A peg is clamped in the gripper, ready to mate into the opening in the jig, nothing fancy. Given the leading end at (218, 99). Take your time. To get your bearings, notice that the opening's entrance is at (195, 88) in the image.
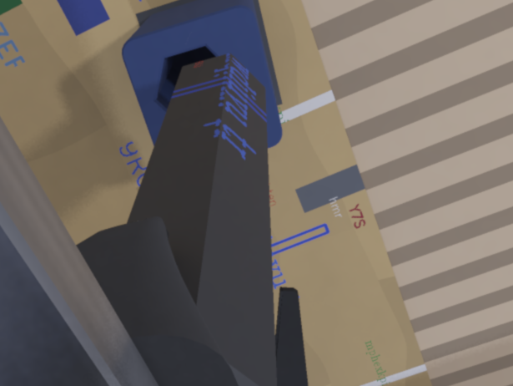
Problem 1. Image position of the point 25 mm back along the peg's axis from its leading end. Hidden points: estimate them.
(214, 127)
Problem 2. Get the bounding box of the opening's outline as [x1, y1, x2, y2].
[157, 47, 234, 126]
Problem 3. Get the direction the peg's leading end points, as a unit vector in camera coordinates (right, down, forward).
[0.07, -0.56, 0.82]
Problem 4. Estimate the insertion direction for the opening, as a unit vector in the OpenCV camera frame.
[0.05, -0.50, 0.87]
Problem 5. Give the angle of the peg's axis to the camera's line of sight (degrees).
20
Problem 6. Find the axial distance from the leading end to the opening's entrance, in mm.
31.5
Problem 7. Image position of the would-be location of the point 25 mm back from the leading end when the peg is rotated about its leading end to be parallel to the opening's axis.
(215, 121)
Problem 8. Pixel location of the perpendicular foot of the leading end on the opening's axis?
(189, 111)
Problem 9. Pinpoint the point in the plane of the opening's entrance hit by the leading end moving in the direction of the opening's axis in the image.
(221, 77)
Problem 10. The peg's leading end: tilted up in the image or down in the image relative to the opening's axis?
Up
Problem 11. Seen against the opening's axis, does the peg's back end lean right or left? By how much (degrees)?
1° left
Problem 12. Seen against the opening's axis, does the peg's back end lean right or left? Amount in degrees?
1° left
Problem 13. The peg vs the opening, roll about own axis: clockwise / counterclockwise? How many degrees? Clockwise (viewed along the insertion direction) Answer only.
0°
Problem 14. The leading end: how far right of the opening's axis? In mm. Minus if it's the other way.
10.3
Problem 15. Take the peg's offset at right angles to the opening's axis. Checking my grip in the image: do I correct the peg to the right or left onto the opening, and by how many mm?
Left, 10.3 mm
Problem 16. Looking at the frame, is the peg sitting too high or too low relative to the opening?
Too high
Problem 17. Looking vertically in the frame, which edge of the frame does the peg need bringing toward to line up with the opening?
The bottom edge
